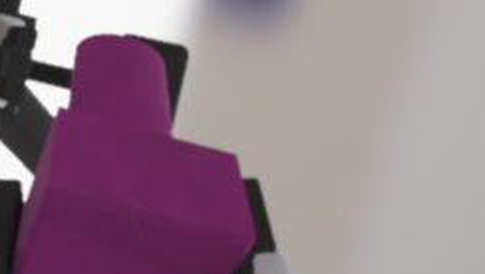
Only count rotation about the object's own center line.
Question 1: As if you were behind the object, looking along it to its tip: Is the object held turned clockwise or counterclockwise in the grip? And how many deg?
19° clockwise
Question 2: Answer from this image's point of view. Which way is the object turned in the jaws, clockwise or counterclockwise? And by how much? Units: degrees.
19° clockwise
